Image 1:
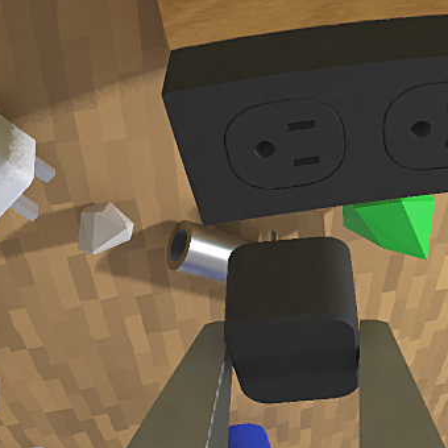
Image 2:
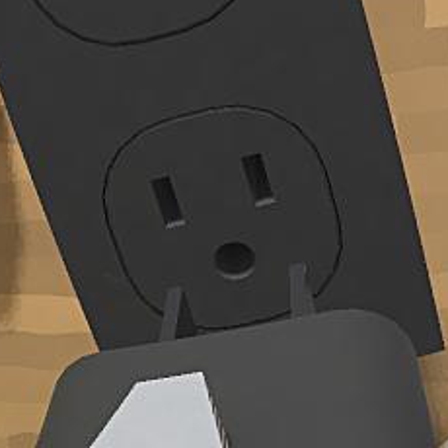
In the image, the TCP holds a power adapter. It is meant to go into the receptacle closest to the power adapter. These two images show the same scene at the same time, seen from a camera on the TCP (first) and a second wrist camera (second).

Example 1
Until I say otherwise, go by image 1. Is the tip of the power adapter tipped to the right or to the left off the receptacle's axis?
right

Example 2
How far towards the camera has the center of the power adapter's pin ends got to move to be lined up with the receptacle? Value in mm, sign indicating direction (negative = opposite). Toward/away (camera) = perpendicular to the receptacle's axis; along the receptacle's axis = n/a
4

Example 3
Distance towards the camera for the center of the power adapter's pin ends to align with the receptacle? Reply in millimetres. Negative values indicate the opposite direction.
4

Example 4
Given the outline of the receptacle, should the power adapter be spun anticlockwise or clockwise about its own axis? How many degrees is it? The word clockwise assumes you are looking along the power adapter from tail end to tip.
anticlockwise, 2°

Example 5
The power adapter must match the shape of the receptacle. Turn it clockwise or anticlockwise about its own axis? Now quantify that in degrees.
anticlockwise, 2°
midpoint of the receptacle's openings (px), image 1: [285, 146]
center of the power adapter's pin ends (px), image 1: [292, 233]
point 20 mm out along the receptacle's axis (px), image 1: [289, 193]
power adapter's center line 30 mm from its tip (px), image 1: [295, 330]
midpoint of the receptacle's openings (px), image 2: [223, 224]
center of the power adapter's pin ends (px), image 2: [254, 337]
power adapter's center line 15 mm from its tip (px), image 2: [251, 428]
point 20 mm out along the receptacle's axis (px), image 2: [217, 297]
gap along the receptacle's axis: 30 mm
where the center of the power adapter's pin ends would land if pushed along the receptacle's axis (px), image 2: [254, 219]
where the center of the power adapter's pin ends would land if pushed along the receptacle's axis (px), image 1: [286, 158]
